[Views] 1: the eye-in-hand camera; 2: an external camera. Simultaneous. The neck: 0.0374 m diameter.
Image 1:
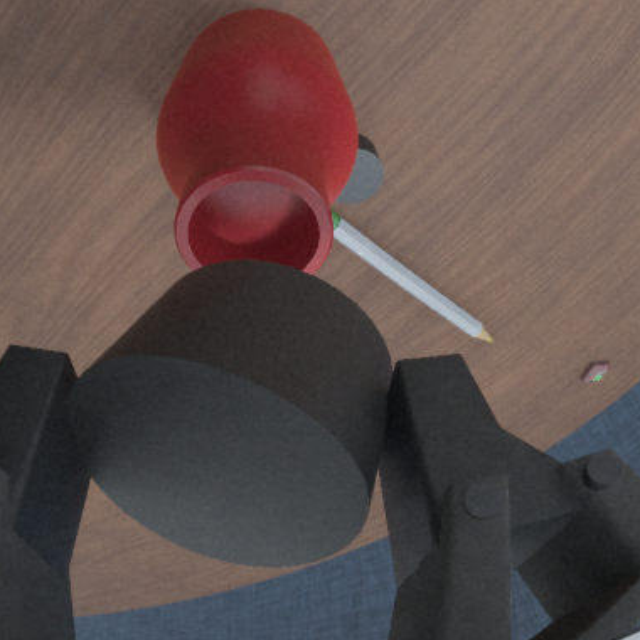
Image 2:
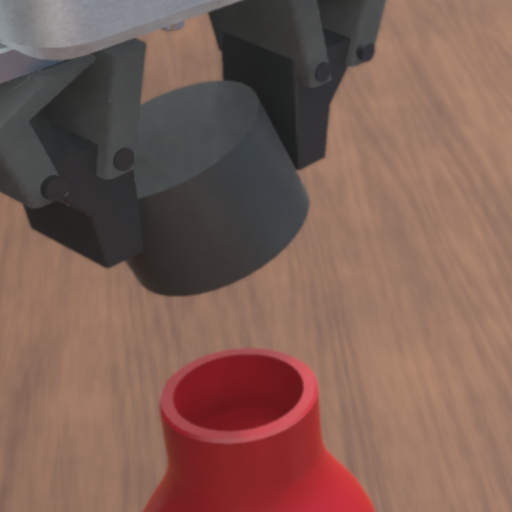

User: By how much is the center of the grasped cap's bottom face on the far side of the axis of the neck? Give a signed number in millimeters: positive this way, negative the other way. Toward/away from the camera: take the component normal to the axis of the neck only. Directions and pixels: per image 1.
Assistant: -2
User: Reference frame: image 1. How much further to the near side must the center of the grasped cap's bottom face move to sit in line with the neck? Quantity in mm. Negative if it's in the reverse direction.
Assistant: -2
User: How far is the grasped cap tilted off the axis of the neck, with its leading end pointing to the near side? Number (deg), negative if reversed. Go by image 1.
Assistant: -11
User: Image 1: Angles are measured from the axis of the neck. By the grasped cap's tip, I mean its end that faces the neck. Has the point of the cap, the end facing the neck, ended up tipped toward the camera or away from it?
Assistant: Away from it
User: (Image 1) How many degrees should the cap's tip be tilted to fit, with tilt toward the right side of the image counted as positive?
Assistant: -17°
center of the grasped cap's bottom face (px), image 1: x=265, y=368
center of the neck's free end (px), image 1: x=253, y=237
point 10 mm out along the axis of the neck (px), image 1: x=252, y=264
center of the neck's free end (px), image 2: x=239, y=390
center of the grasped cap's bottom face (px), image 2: x=222, y=233
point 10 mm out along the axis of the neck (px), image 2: x=235, y=357
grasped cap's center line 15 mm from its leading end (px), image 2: x=191, y=180
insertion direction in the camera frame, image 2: [-0.05, 0.83, 0.55]
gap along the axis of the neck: 42 mm
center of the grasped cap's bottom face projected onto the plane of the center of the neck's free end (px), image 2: x=240, y=381
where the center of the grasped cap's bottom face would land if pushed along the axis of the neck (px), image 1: x=265, y=229
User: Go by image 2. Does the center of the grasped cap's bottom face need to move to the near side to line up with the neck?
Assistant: yes
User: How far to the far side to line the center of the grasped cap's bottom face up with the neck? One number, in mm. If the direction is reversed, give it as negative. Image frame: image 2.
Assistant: -4
